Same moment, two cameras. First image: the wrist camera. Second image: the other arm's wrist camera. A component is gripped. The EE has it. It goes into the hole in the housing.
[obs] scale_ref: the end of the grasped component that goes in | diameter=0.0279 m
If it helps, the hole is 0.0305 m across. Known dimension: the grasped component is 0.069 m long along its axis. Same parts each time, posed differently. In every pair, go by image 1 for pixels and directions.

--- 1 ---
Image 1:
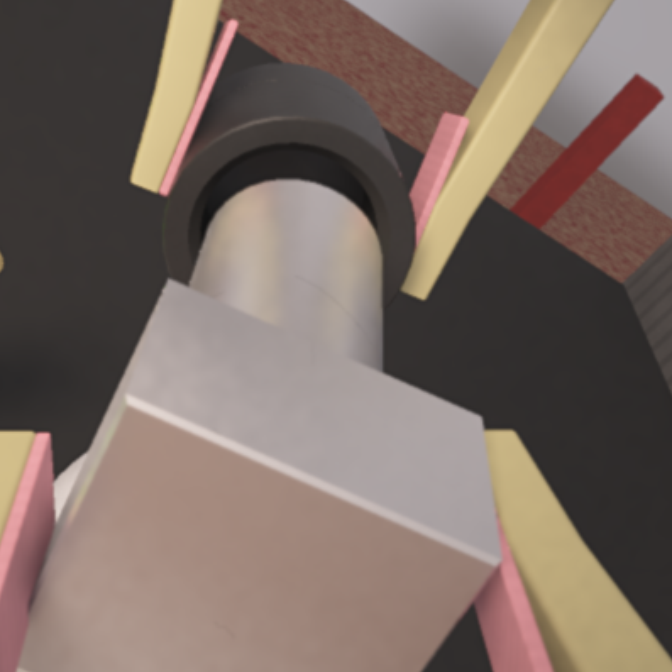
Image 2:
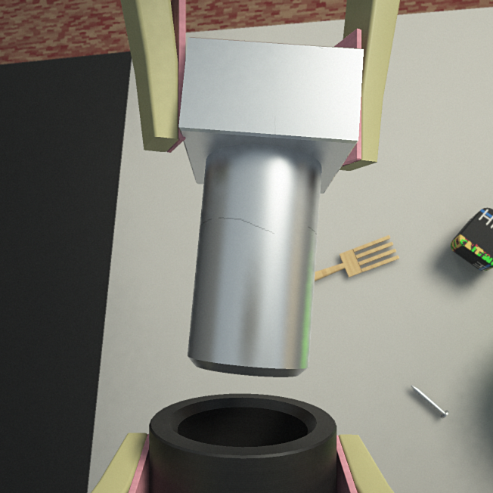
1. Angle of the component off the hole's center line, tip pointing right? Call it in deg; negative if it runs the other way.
+7.5

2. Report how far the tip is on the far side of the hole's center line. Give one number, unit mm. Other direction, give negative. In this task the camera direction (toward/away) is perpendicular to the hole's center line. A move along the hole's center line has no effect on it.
-2.7

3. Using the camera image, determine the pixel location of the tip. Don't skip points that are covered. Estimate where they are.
(292, 254)

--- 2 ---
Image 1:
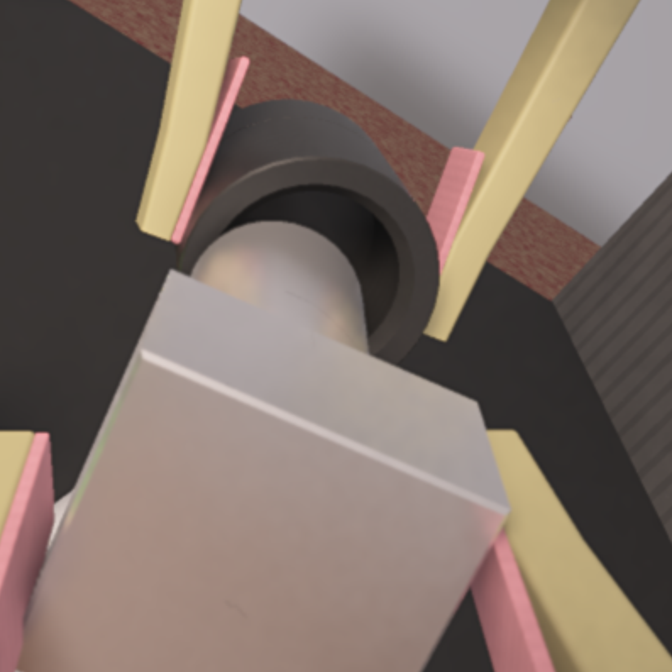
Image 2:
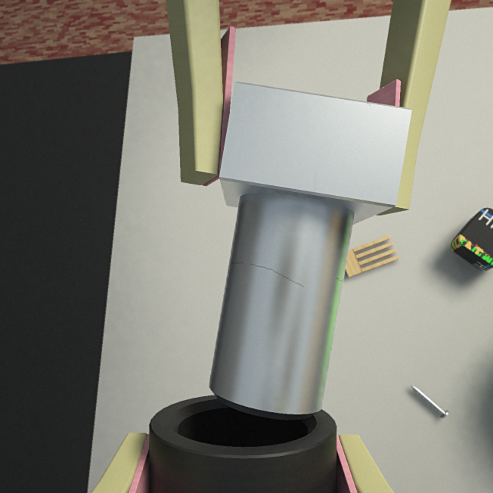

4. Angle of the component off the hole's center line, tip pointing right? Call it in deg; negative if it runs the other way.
+7.5

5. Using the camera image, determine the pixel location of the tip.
(274, 300)

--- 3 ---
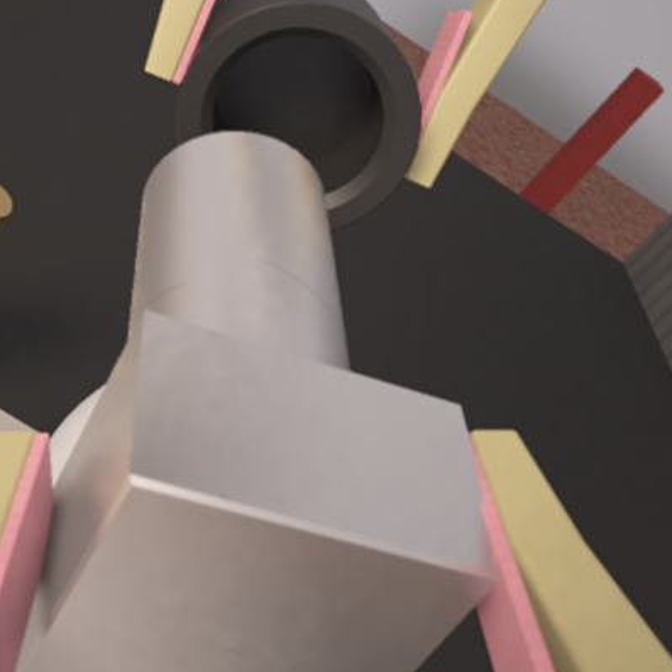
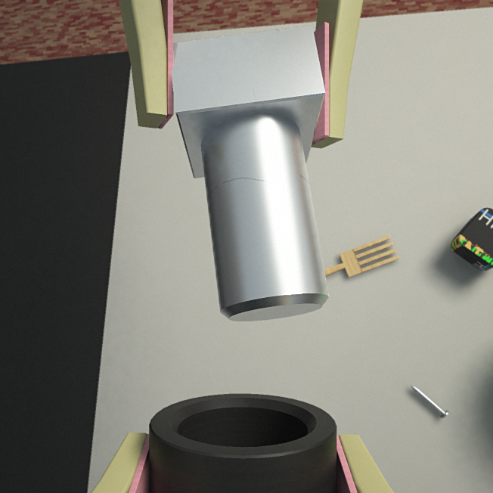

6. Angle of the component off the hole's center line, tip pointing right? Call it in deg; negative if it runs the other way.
-0.3

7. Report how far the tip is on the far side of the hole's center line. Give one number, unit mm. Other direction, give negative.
+4.0

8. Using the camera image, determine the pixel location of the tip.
(233, 199)

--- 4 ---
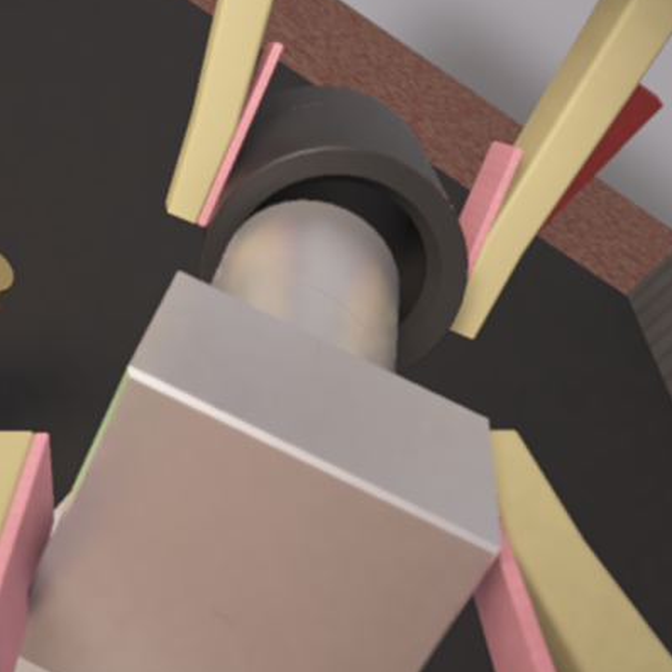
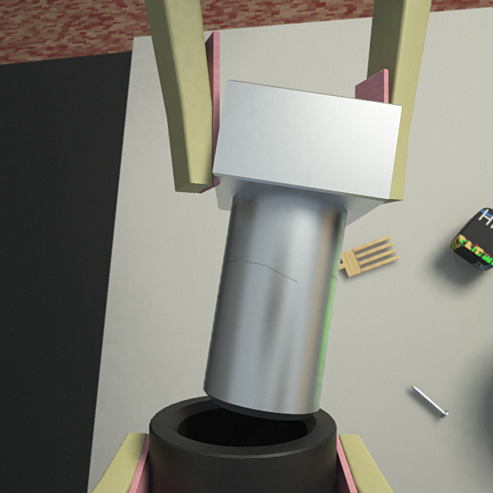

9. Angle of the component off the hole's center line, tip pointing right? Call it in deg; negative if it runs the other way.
+9.4

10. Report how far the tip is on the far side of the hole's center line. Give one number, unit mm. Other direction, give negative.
-1.4

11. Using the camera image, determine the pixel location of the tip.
(310, 278)

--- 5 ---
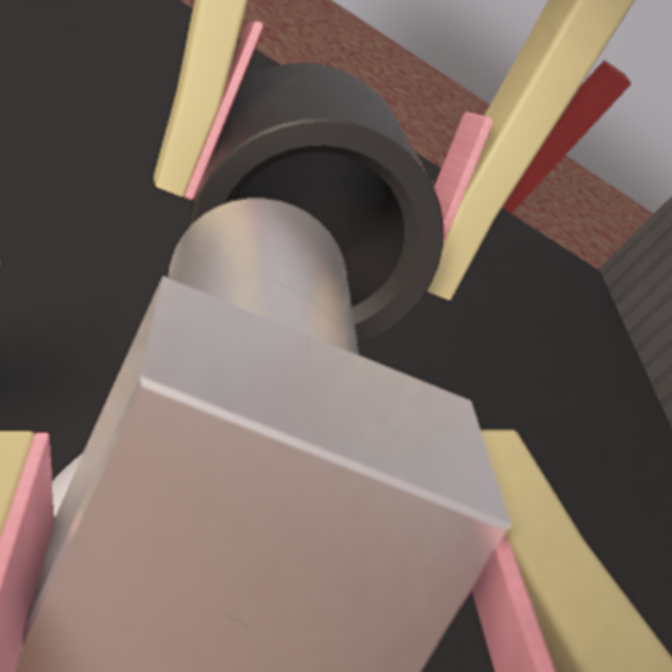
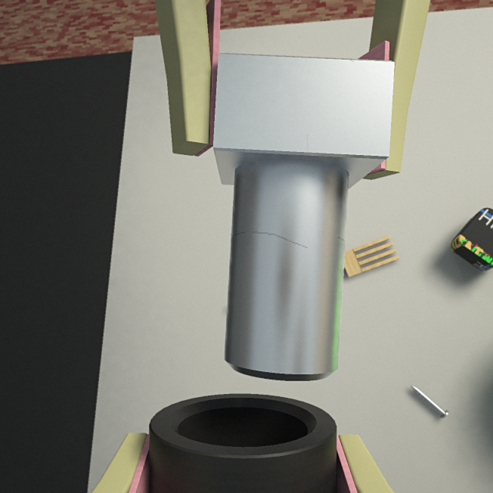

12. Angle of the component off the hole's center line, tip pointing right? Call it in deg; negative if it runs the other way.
+3.1

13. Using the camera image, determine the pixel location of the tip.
(257, 275)

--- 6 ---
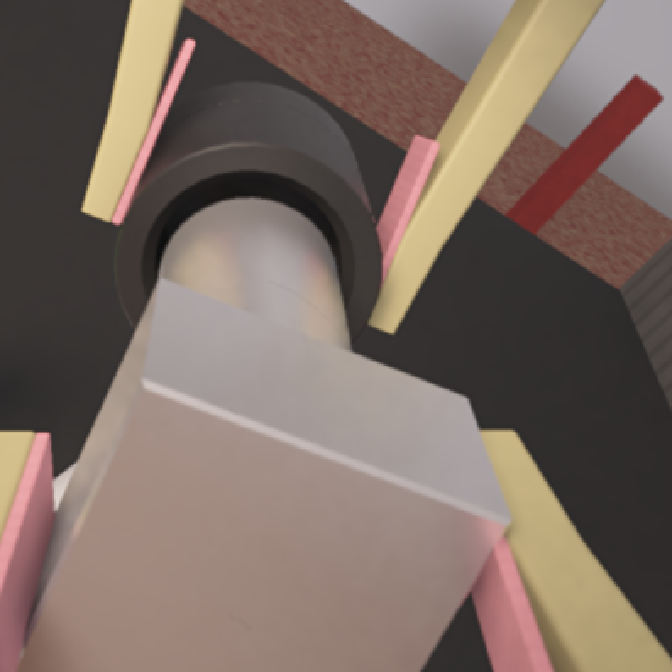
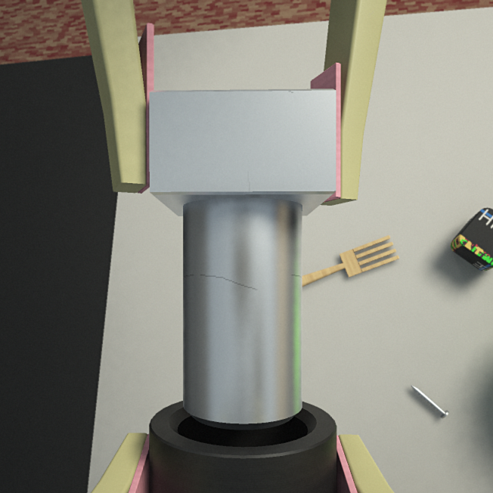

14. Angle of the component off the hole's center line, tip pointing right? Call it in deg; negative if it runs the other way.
0.0

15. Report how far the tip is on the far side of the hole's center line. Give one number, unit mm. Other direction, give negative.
0.0

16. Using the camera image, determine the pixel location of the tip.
(248, 275)
